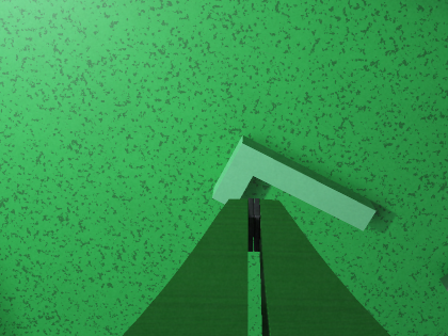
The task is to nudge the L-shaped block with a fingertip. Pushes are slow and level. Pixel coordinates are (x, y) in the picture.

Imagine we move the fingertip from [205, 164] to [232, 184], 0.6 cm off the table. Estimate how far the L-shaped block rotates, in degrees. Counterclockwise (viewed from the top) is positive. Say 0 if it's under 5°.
12

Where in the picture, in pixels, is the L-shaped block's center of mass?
[287, 182]
